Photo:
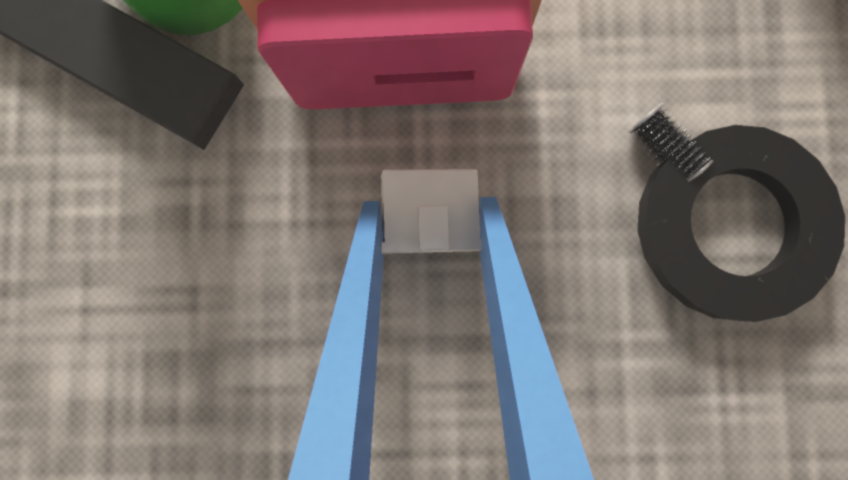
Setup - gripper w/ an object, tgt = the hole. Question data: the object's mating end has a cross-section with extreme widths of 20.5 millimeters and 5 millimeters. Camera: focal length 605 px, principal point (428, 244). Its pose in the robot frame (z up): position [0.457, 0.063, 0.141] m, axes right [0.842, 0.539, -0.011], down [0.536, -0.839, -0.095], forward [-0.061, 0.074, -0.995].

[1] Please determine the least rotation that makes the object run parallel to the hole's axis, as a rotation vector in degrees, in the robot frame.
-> [-1, -1, 1]
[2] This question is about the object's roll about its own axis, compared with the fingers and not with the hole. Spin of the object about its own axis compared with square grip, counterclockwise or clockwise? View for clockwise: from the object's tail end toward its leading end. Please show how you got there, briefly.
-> Across its leading end, its midline runs from (381, 171) to (474, 171)
Square in the fingers, that would run from (381, 172) to (475, 169)
So it's rolled about 9° clockwise
Answer: clockwise
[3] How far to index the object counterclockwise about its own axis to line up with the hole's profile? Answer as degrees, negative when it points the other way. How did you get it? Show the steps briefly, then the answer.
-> Across its leading end, its midline runs from (381, 171) to (474, 171)
Matched to the hole, that would run from (381, 172) to (475, 169)
So it's rolled about 9° clockwise
Answer: 9
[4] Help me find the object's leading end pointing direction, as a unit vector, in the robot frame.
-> [-0.57, 0.82, 0.02]
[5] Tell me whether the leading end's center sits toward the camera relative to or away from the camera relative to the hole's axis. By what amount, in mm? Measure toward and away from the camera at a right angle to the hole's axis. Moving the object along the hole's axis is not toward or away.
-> away, 8.7 mm
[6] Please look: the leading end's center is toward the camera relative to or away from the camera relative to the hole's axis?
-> away
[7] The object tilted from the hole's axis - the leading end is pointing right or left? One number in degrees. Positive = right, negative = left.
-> 1
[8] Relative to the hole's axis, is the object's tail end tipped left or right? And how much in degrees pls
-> left, 1°
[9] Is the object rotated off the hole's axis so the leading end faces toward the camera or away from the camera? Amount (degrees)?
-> toward, 1°
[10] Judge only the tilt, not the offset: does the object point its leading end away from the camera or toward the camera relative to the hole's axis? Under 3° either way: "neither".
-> neither
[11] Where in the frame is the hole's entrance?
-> (424, 77)
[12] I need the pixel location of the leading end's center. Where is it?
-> (428, 171)
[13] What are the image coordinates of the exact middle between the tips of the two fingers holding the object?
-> (430, 221)
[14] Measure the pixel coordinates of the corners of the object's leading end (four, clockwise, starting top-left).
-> (382, 169), (477, 168), (472, 173), (381, 173)
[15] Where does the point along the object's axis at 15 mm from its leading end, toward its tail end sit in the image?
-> (431, 239)
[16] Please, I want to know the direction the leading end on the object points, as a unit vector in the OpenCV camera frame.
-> [-0.03, -1.00, 0.07]
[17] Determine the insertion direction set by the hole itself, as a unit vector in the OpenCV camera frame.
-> [-0.05, -0.99, 0.10]
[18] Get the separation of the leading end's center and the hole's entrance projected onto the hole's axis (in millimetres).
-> 17.8 mm
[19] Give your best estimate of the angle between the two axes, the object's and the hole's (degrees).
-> 2°
